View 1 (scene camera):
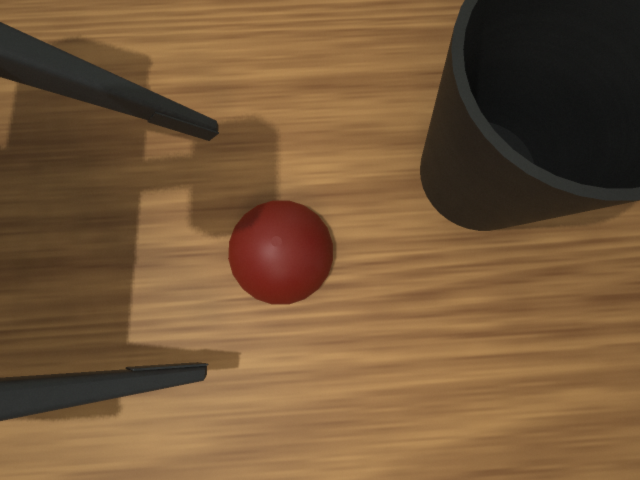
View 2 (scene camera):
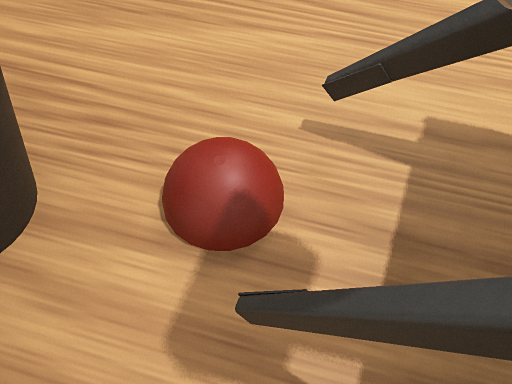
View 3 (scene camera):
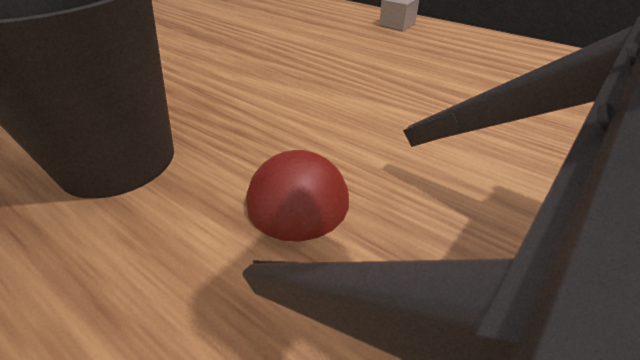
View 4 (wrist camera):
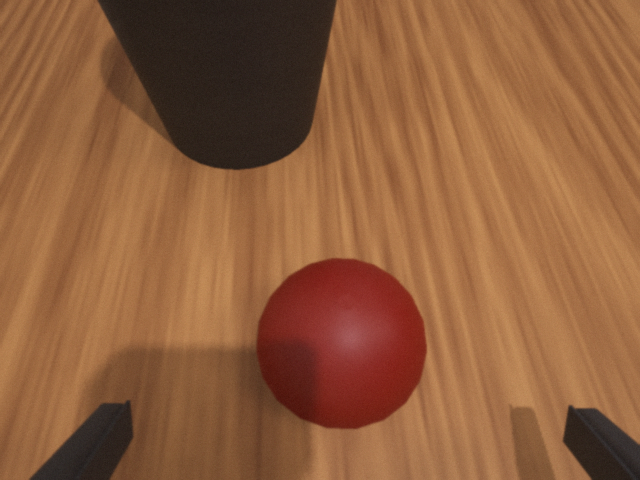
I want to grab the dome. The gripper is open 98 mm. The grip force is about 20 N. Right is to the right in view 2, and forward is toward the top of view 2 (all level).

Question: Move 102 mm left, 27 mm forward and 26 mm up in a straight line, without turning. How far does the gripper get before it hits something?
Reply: About 96 mm
